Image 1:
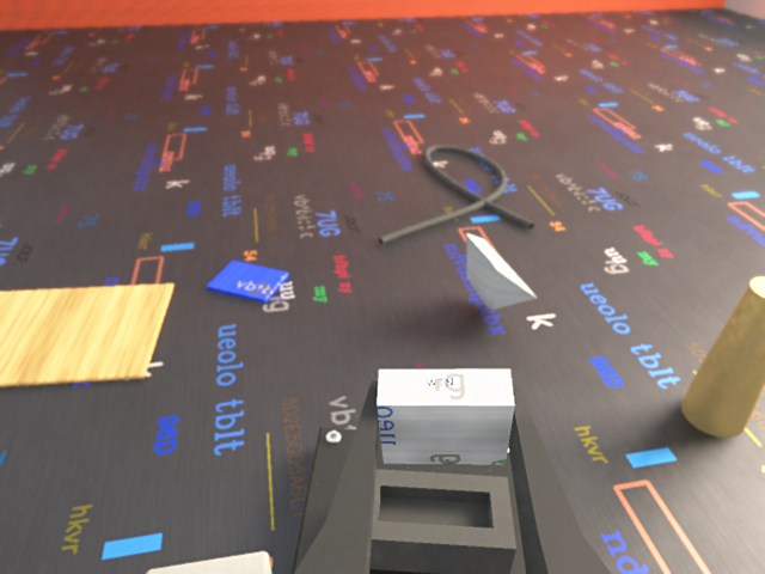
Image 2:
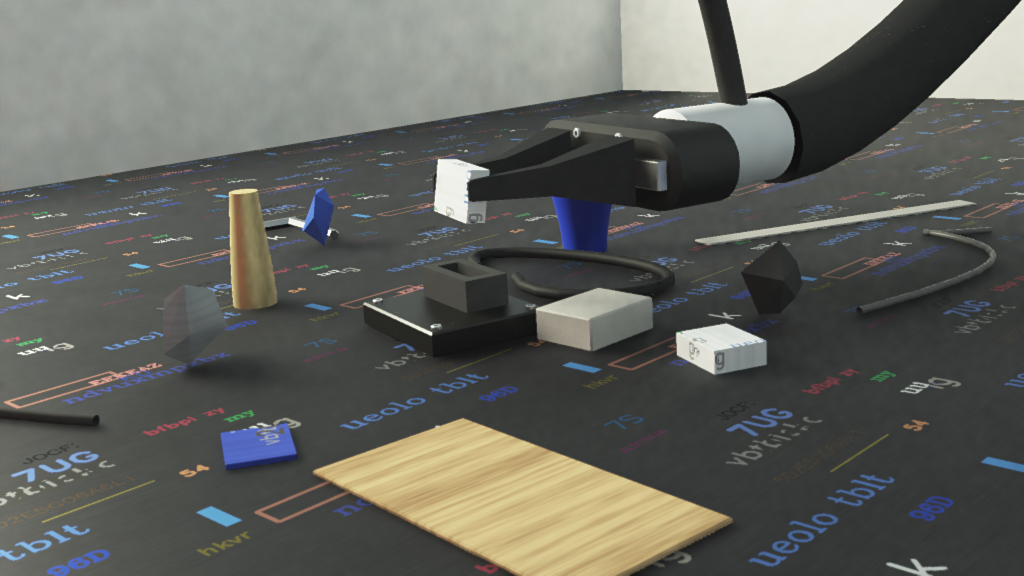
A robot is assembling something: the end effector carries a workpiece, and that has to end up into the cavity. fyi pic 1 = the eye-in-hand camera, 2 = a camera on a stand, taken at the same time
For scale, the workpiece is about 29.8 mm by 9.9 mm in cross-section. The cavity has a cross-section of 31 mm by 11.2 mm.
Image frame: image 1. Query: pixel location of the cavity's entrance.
(435, 506)
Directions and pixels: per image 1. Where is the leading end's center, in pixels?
(443, 446)
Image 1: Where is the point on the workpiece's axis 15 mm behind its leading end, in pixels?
(444, 411)
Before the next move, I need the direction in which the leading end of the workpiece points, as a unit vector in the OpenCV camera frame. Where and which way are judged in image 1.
[0.06, 0.73, 0.68]
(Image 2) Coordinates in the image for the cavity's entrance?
(463, 269)
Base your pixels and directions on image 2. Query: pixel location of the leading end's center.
(459, 216)
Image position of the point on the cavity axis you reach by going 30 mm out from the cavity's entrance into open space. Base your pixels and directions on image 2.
(459, 206)
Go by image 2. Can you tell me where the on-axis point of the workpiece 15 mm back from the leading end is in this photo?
(461, 184)
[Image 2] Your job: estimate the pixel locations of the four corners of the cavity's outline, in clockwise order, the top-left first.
(437, 265), (457, 262), (490, 273), (469, 277)
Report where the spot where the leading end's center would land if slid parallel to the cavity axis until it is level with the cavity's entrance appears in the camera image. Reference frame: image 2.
(462, 269)
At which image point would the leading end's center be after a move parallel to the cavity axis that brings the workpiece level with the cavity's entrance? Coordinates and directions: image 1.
(437, 505)
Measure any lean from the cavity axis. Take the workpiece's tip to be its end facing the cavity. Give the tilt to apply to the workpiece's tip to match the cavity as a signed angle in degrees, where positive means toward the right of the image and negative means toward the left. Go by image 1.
-3°
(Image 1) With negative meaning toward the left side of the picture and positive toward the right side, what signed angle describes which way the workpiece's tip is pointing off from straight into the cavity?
+3°
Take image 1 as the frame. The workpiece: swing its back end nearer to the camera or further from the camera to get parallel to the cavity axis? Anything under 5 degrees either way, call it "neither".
further
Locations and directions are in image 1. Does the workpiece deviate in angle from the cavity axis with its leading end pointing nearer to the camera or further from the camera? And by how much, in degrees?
8 degrees further
